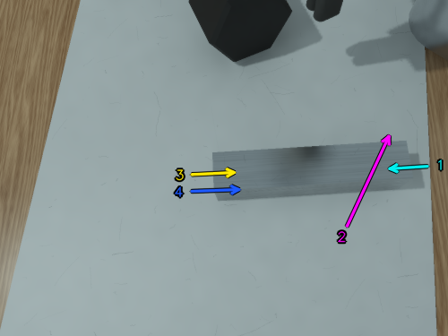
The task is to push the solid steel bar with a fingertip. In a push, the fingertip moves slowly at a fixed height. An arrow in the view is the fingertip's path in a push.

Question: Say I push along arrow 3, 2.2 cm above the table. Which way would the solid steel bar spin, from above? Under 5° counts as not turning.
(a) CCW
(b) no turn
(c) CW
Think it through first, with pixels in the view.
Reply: The push goes from (191, 174) to (234, 172).
In the view, it goes mostly right.
The center of mass is at (309, 171). Projected to the push's height, it's at (310, 167).
The push's line passes through the center of mass.
Pushing right, through the center of mass, slides it with almost no turn.
Answer: b
